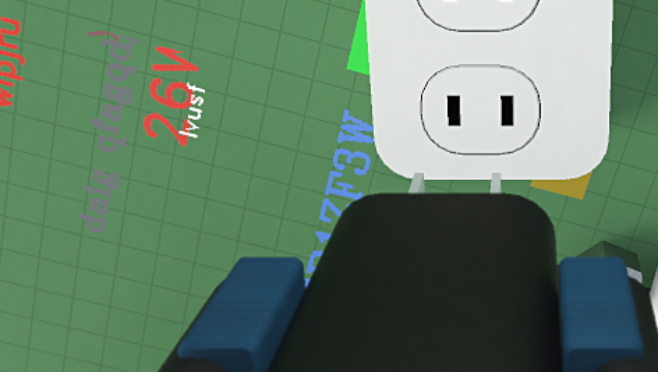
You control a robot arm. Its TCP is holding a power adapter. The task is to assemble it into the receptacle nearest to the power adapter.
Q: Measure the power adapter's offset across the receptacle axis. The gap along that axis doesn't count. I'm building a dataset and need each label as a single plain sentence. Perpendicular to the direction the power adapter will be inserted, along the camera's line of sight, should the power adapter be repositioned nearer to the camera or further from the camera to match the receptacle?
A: It should be repositioned further from the camera.
